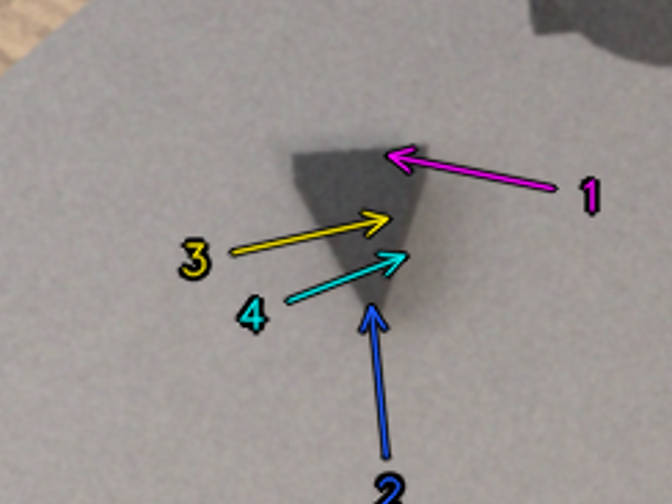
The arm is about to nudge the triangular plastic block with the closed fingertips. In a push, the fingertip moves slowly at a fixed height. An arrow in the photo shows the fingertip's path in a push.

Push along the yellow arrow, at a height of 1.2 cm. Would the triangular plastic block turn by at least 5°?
Yes
